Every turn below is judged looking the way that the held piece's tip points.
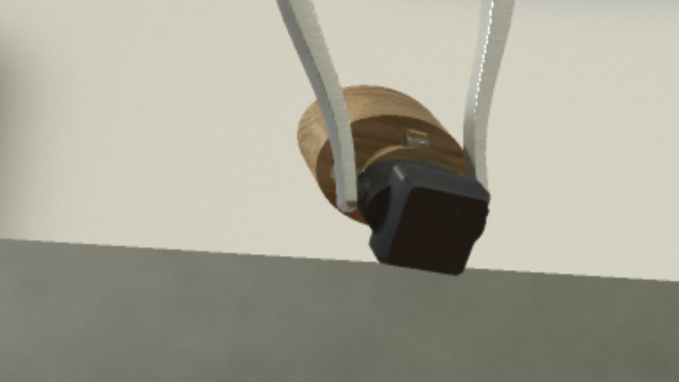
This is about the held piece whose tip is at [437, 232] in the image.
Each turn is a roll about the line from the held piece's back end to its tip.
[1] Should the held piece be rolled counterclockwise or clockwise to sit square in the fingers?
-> clockwise
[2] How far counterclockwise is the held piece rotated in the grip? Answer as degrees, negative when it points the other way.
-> 12
